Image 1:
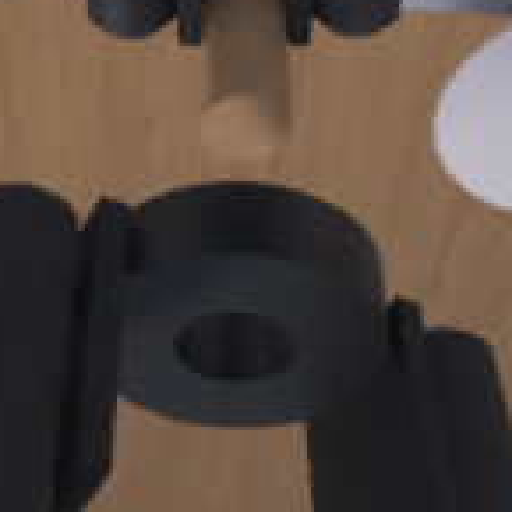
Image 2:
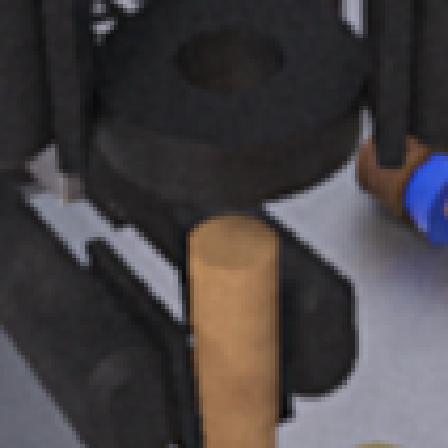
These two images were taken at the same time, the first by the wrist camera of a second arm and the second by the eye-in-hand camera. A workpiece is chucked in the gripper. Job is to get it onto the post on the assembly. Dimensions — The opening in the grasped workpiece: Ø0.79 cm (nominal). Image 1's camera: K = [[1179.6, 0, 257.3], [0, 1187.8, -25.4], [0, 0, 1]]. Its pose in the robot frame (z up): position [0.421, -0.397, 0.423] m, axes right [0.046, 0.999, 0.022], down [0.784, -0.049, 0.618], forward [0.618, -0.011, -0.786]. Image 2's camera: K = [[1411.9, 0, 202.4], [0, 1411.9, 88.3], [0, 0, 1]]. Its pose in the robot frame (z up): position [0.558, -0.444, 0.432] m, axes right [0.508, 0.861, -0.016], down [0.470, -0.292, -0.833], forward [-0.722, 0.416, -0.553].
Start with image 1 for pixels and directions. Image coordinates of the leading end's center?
[238, 273]
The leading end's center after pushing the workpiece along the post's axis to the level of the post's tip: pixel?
[237, 142]
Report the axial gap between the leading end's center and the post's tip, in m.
0.012 m
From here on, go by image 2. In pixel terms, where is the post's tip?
[233, 242]
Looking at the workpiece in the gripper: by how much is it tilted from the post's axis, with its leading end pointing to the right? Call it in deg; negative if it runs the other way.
0.0
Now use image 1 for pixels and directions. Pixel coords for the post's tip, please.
[246, 129]
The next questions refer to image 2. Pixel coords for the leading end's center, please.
[230, 122]
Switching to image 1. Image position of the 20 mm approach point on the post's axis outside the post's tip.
[250, 359]
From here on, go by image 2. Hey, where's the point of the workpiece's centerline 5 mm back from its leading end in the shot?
[229, 66]
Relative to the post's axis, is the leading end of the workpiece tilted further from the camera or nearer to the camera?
Further
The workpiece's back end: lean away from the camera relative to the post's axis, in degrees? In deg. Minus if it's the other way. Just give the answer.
-4.0
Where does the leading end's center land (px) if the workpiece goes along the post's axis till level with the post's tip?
[233, 254]
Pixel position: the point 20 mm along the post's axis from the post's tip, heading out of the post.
[228, 20]
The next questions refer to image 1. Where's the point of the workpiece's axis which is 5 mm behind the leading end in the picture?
[236, 339]
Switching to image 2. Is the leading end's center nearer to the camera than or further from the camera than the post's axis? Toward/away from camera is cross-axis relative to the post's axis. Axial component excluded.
Nearer
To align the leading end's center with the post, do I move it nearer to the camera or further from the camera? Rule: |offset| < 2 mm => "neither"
neither
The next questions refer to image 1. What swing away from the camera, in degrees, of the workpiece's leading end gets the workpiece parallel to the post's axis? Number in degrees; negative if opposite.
3.5
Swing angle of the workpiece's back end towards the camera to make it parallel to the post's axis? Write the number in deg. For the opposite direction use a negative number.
3.5
